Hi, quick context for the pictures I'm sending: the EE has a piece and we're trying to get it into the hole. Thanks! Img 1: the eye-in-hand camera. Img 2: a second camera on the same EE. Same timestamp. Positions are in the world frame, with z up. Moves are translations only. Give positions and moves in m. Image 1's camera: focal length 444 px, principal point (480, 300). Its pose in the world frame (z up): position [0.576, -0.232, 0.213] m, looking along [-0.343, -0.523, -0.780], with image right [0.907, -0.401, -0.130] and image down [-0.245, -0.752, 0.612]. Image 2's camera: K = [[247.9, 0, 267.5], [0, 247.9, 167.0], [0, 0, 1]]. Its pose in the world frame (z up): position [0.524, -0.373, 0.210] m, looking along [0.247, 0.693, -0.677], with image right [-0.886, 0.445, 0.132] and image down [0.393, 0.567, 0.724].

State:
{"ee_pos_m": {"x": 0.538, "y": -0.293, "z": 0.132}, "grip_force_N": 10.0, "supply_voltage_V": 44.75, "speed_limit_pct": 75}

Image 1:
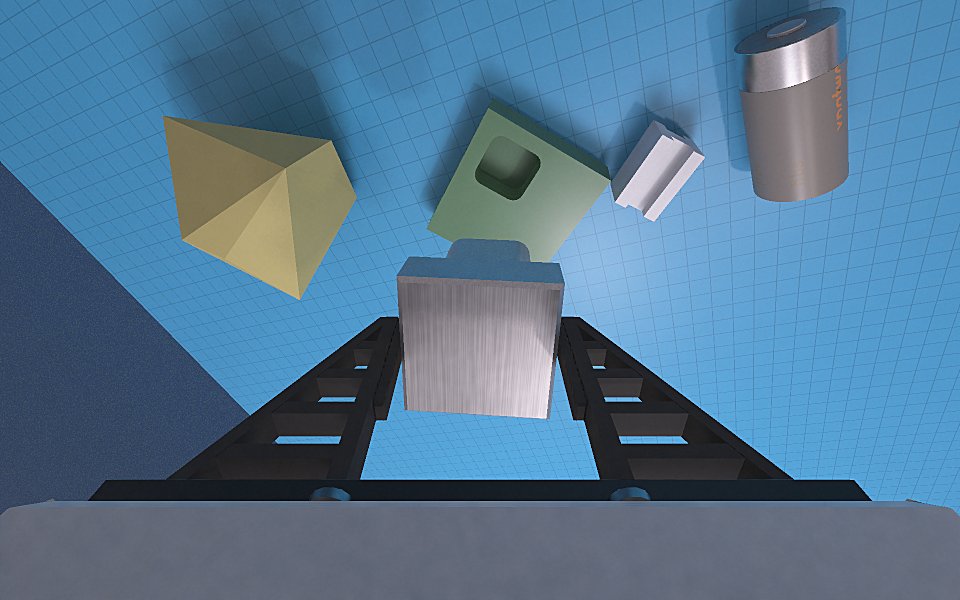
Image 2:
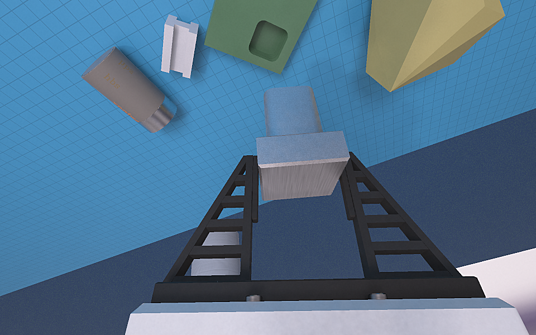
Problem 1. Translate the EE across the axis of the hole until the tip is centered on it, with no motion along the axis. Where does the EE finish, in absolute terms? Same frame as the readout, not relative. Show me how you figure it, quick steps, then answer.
Now at {"x": 0.538, "y": -0.293, "z": 0.132}
Move by {"x": -0.001, "y": 0.001, "z": 0.000}
x: 0.538 - 0.001 = 0.537
y: -0.293 + 0.001 = -0.292
z: 0.132 + 0.000 = 0.132
Answer: {"x": 0.537, "y": -0.292, "z": 0.132}
